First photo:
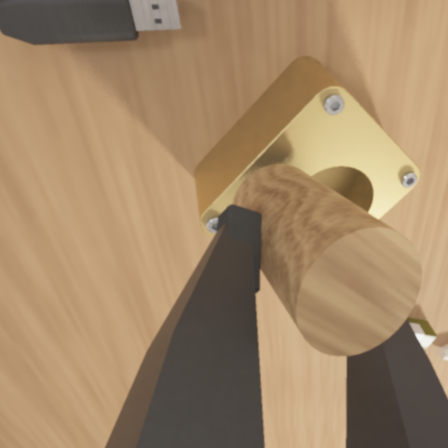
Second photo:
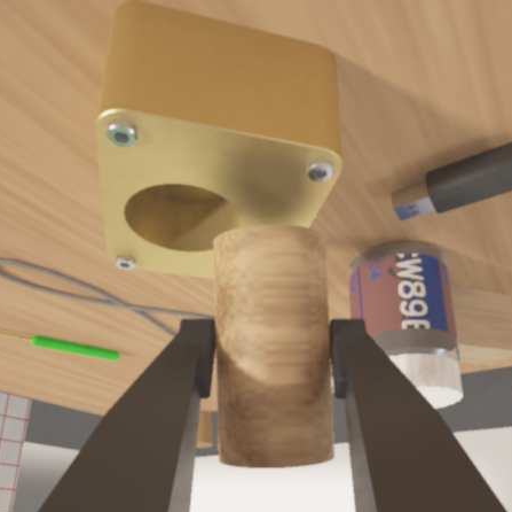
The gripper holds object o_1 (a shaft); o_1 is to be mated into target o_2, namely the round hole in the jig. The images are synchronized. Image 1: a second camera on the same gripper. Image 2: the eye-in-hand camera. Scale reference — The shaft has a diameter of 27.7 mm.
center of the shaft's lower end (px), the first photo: (277, 208)
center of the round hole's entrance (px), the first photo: (333, 204)
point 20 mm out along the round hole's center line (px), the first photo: (354, 240)
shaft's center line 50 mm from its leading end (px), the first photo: (356, 287)
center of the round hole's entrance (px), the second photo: (183, 221)
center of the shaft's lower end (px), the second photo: (269, 241)
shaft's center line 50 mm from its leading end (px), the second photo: (276, 446)
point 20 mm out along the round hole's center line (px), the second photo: (178, 290)
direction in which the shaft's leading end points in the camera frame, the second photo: [-0.03, -1.00, 0.07]
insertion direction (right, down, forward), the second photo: [0.00, -0.93, 0.36]
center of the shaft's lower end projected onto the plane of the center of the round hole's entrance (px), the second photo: (269, 212)
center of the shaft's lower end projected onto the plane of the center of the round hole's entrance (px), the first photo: (271, 193)
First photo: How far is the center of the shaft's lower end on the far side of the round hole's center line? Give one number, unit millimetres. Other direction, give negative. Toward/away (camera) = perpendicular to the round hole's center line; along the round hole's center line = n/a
-15.2
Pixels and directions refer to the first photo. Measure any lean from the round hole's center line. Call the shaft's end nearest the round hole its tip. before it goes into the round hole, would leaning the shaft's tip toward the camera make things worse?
no
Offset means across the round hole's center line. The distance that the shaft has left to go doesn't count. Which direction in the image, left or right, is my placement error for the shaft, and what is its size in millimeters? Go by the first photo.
Left, 17.1 mm
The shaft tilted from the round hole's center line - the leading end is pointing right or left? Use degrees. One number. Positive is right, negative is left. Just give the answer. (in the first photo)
-12
